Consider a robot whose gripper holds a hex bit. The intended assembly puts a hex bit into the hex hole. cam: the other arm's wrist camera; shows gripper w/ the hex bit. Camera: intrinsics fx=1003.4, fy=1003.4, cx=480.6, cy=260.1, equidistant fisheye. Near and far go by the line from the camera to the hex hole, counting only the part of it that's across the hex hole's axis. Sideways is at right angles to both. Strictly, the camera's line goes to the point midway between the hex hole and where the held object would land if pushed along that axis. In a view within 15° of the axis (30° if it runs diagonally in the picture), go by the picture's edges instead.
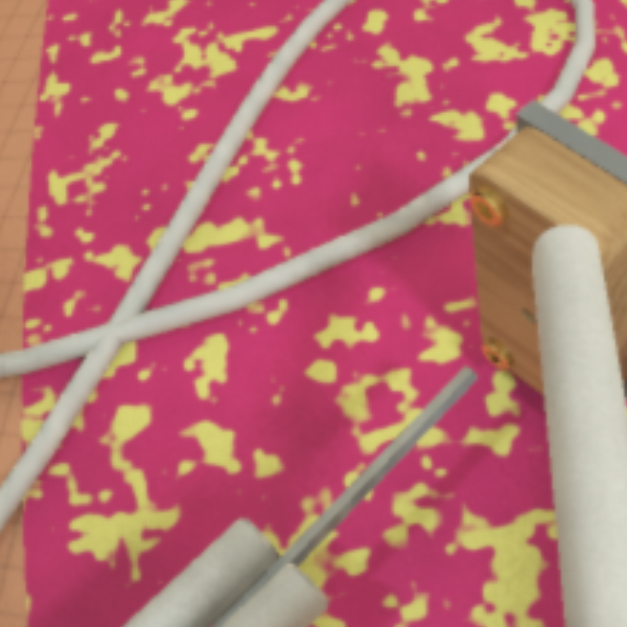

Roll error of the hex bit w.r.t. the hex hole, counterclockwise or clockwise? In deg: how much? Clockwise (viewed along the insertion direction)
Can't tell exactly from this view: somewhere between 30° clockwise and 37° counterclockwise. I'd look again from closer, or from another side.

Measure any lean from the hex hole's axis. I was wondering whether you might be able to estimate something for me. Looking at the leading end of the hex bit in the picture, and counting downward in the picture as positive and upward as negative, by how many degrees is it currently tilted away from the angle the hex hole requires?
-2°

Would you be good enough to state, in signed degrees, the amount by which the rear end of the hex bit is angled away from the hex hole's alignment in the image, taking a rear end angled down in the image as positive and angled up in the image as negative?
+2°

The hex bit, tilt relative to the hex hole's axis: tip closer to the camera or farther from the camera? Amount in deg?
Closer, 2°

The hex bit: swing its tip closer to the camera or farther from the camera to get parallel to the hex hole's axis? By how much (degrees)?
Farther, 2°

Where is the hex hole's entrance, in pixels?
(528, 316)

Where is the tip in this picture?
(471, 372)

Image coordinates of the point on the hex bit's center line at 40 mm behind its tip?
(303, 547)

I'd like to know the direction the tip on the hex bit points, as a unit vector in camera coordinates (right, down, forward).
[0.65, -0.65, 0.39]

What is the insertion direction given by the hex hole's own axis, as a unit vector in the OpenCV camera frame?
[0.67, -0.62, 0.41]

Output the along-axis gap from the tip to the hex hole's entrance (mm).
13.9 mm

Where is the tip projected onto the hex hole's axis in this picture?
(473, 370)

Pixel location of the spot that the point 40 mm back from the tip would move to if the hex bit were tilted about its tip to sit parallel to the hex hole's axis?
(297, 540)

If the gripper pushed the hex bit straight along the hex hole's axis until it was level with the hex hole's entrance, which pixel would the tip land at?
(526, 318)
